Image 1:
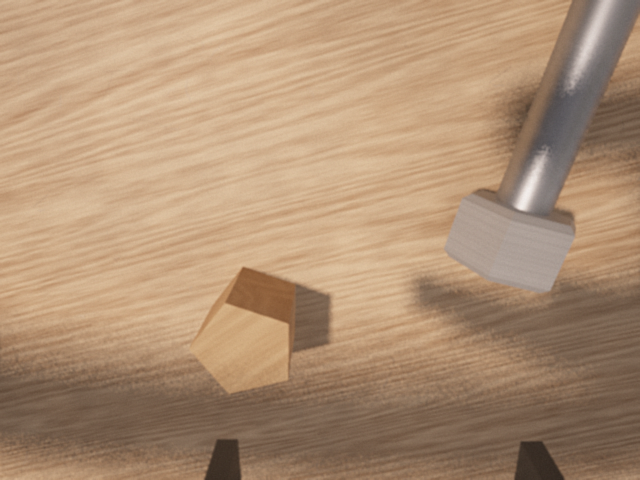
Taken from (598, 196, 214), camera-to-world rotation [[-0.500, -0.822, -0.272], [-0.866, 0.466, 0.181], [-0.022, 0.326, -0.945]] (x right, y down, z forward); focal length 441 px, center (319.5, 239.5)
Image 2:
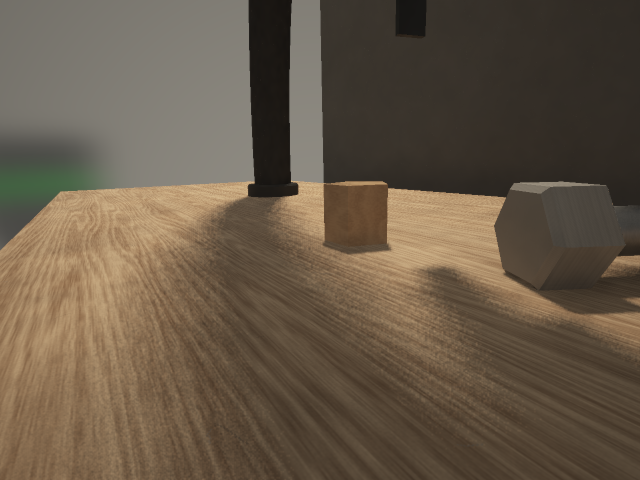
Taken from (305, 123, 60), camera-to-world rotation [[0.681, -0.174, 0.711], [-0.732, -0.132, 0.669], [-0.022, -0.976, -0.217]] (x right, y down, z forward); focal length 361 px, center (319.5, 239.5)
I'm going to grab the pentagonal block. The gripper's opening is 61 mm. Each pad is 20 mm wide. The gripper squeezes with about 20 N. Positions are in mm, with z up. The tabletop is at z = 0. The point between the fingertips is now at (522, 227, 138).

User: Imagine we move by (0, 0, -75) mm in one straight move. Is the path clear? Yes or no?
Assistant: Yes
